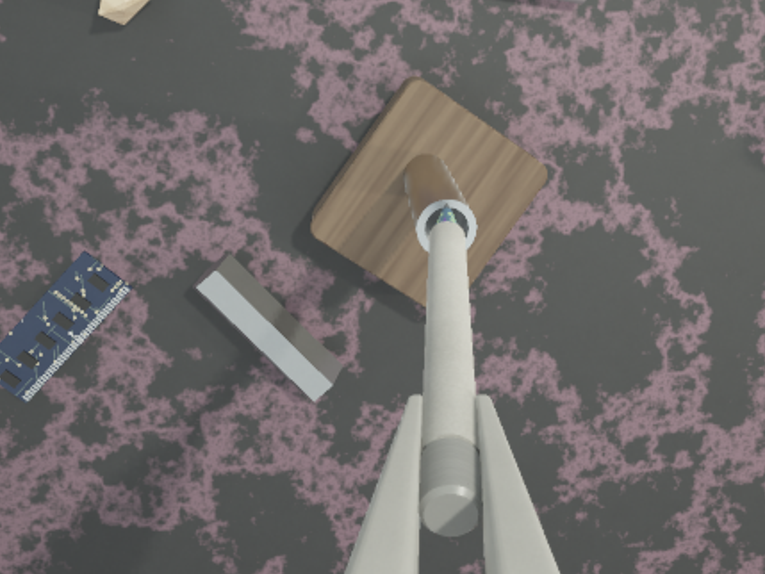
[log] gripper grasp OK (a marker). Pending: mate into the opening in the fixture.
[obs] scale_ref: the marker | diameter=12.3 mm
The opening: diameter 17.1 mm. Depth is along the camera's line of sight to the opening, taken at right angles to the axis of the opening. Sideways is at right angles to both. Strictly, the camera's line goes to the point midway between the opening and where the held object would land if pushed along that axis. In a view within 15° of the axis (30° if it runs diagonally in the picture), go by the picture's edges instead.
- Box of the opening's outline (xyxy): [424, 207, 468, 249]
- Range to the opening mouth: 26.6 cm
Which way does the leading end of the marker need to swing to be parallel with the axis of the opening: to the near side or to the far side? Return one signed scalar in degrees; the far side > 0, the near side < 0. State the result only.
5
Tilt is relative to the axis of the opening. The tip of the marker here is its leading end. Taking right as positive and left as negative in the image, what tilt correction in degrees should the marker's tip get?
-9°
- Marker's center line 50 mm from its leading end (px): (447, 272)
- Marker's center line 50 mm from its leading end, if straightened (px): (466, 250)
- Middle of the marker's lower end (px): (446, 204)
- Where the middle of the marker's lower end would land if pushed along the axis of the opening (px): (446, 204)
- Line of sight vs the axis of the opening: 20 deg
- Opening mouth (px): (446, 228)
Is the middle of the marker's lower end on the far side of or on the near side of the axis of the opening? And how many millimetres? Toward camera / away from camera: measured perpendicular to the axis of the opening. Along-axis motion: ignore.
Near side, 9.0 mm
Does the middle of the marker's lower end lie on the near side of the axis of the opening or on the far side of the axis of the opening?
Near side
